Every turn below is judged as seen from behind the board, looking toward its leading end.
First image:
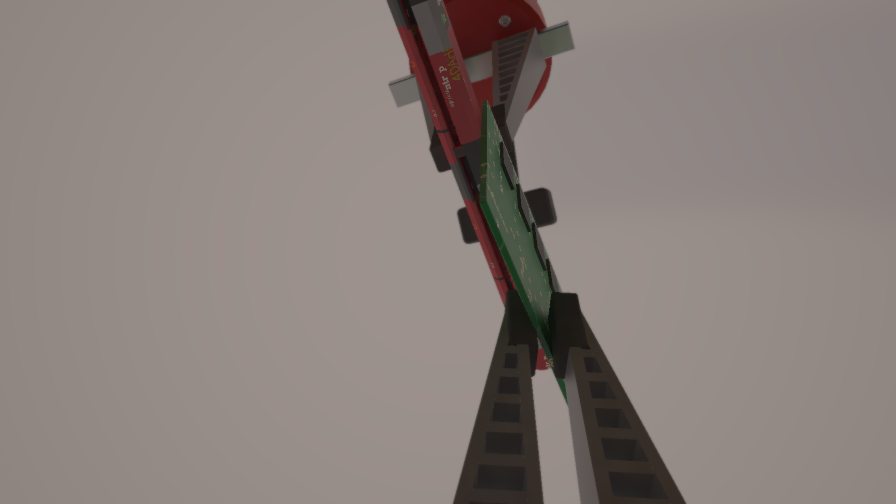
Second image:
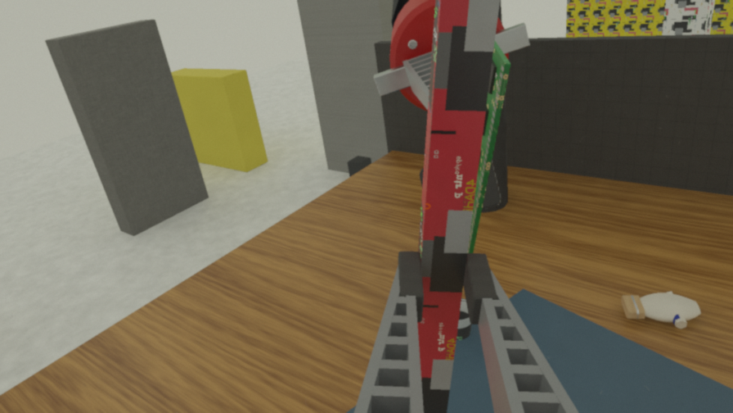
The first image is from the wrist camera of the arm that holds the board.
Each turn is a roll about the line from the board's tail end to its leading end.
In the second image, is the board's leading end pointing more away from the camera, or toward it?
toward
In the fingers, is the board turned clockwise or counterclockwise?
counterclockwise
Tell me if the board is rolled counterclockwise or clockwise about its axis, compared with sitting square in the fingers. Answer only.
counterclockwise
